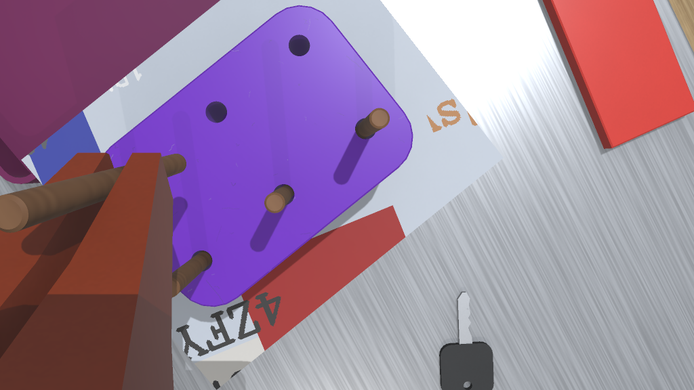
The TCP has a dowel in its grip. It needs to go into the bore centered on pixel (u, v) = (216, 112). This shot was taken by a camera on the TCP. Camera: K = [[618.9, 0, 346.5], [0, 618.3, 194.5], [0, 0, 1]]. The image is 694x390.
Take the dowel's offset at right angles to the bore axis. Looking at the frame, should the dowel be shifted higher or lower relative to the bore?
Higher

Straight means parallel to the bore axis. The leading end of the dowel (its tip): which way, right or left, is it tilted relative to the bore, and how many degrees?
Right, 3.3°

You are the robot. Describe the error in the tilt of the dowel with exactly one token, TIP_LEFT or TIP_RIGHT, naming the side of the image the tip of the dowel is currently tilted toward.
TIP_RIGHT

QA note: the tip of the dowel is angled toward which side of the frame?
Right

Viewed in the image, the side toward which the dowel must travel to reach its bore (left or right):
Right

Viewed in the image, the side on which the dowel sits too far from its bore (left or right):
Left

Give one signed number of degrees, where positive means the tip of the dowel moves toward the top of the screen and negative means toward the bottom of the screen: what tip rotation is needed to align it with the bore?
-5.0
